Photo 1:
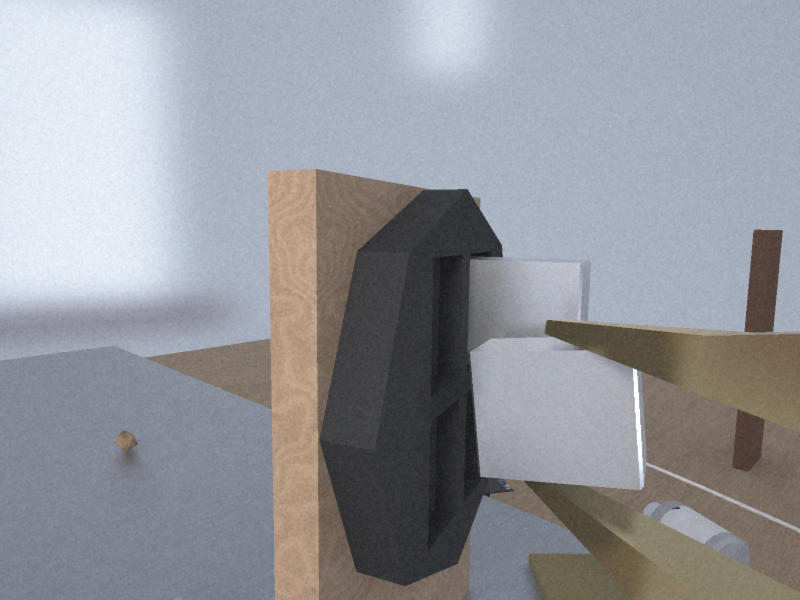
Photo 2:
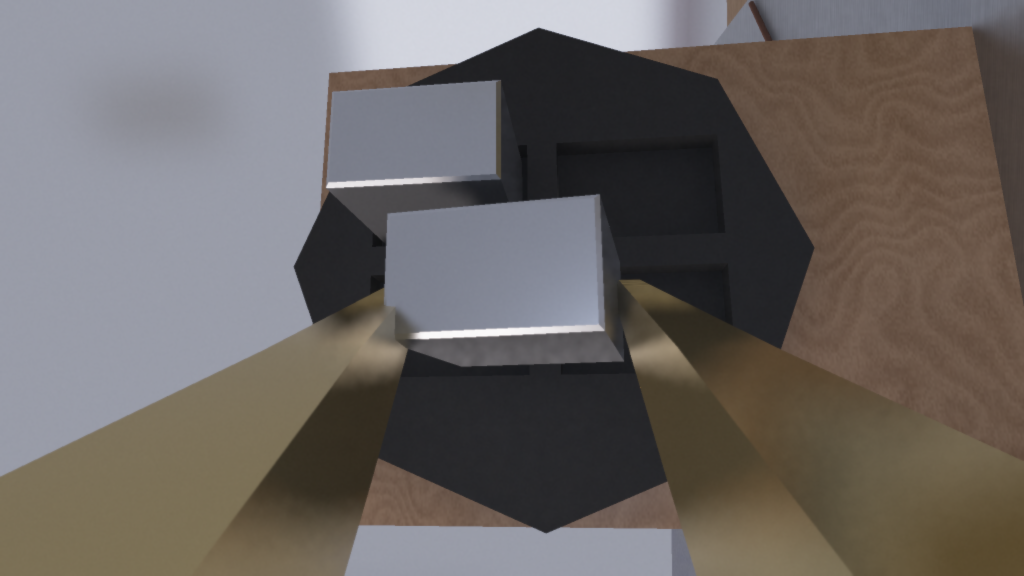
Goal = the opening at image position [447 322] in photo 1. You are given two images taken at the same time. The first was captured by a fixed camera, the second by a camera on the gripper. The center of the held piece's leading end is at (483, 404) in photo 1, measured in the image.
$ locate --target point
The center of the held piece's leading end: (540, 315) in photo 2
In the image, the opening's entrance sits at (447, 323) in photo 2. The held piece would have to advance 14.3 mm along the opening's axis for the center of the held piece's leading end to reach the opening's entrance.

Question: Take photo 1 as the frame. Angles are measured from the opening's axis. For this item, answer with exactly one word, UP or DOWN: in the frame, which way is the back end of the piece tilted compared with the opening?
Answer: UP
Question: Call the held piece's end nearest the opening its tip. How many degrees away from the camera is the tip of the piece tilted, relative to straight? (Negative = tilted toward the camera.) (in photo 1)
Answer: 2°
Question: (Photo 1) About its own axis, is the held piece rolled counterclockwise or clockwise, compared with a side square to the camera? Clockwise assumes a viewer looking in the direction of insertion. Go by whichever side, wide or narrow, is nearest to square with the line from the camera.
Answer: counterclockwise
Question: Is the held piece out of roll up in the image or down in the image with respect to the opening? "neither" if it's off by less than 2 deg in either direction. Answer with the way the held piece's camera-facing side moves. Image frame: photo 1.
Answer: neither
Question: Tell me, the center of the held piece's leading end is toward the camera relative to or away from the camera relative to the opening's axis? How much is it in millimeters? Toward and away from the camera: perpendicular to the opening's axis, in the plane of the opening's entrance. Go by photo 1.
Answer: 6 mm away
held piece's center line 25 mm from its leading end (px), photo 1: (556, 406)
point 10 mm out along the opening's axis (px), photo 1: (474, 324)
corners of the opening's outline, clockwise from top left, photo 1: (433, 257), (462, 254), (459, 376), (430, 397)
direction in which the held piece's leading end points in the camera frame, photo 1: [-0.90, 0.05, 0.43]
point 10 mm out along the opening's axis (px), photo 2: (439, 317)
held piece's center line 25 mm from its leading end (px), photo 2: (518, 295)
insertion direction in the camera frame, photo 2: [0.12, 0.22, 0.97]
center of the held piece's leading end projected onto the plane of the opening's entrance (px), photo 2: (544, 324)
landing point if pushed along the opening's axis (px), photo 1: (444, 398)
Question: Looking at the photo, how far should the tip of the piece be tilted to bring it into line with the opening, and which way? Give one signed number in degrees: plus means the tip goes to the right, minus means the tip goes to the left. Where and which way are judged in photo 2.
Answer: -7°
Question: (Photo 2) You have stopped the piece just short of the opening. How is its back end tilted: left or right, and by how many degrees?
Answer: Left, 7°
